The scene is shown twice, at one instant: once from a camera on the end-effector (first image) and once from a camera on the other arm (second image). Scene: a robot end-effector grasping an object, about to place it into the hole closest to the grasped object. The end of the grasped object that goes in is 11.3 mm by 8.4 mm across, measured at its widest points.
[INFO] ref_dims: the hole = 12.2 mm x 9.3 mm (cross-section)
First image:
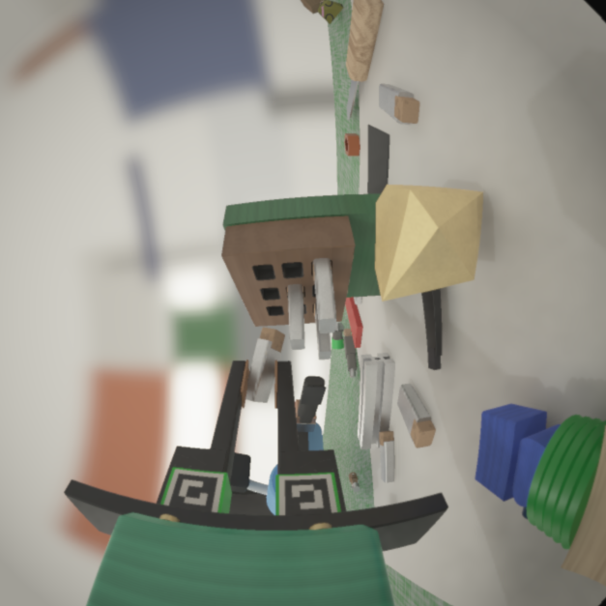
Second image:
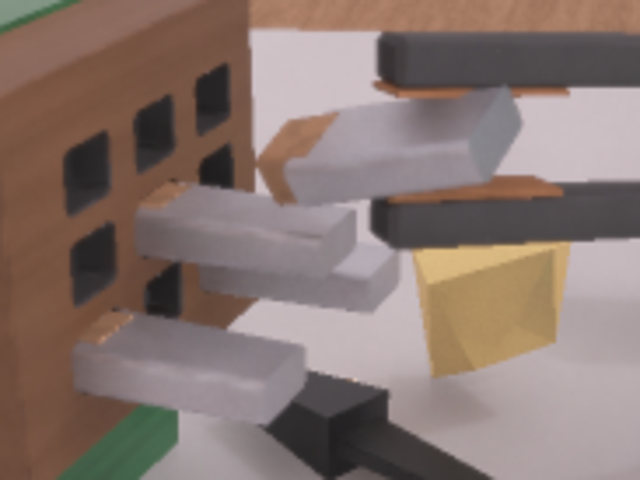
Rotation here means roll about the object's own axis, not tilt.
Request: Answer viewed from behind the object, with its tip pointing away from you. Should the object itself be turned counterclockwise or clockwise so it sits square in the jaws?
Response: clockwise

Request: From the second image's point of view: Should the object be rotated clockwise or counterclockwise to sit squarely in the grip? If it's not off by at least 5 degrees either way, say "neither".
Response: clockwise

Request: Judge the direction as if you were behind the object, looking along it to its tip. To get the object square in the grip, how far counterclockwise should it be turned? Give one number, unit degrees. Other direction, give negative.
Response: -28
